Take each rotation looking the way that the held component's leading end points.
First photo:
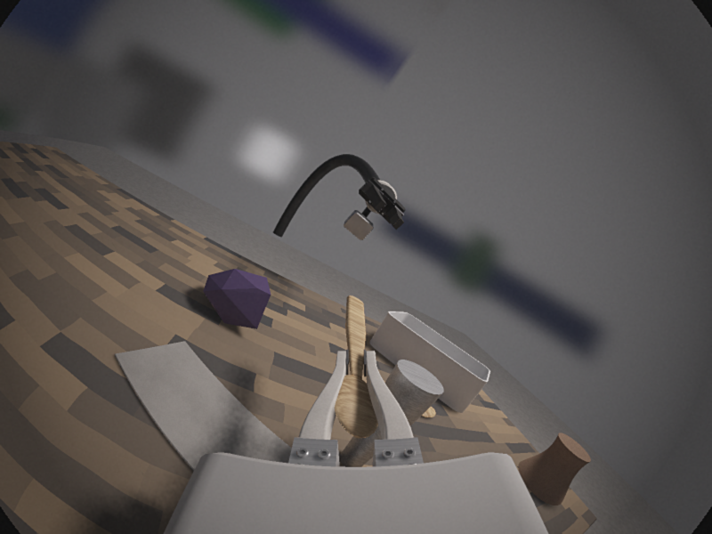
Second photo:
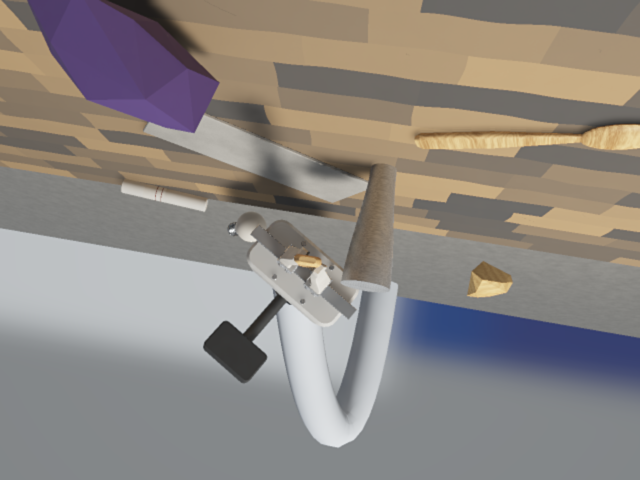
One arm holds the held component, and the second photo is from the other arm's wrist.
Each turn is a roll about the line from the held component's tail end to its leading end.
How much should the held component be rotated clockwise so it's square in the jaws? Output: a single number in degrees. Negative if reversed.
-32
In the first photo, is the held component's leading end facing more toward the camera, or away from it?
away
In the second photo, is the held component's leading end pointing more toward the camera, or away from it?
toward
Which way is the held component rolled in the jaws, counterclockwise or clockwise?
clockwise
